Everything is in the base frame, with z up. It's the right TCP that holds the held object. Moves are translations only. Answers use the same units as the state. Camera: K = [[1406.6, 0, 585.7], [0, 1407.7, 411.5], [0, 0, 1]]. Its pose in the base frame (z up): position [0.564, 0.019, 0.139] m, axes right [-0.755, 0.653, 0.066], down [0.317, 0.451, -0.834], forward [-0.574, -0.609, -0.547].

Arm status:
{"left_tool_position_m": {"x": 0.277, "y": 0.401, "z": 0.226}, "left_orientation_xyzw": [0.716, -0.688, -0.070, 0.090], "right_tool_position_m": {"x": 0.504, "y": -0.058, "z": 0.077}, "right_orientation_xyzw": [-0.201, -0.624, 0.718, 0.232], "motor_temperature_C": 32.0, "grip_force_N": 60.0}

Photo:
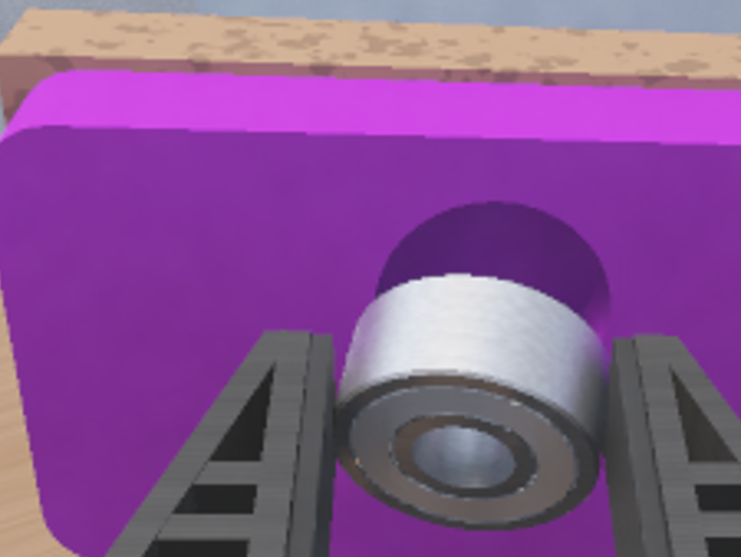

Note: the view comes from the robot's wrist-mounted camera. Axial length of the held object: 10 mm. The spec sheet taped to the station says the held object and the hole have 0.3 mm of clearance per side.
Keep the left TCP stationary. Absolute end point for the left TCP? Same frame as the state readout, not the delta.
{"x": 0.277, "y": 0.401, "z": 0.226}
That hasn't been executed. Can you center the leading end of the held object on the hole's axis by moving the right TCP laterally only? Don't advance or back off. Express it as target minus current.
{"x": -0.001, "y": 0.001, "z": -0.004}
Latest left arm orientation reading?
[0.716, -0.688, -0.070, 0.090]
